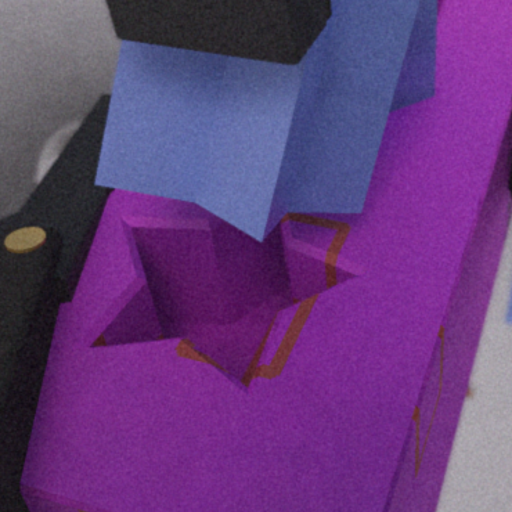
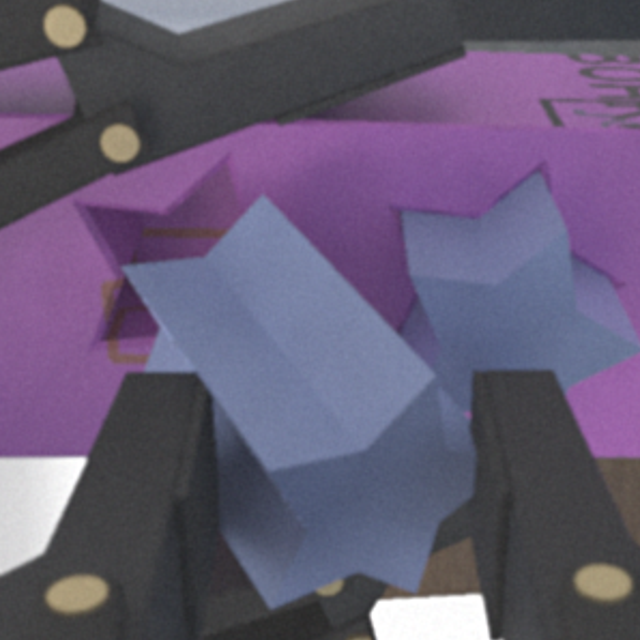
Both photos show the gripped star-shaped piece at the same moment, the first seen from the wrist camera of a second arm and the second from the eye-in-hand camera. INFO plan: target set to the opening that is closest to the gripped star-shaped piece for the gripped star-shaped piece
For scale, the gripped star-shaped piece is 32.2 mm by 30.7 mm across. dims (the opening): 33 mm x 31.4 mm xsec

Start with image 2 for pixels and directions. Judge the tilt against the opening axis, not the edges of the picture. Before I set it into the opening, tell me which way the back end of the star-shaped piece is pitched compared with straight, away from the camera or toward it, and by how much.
Away from the camera by 2°
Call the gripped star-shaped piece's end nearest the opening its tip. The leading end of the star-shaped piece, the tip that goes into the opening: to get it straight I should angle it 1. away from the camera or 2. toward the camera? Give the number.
1
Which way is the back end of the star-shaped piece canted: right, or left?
It's canted right.
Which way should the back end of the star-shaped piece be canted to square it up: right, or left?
It should be canted left.
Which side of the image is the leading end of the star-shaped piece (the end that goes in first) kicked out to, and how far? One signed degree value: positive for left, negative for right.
28°
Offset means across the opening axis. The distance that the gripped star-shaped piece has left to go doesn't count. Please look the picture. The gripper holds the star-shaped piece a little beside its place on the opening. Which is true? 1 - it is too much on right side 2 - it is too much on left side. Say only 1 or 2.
1
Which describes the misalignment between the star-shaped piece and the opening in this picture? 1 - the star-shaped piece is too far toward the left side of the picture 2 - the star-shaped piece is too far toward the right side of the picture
2
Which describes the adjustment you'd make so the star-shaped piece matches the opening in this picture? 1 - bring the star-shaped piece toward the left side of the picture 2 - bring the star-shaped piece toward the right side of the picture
1
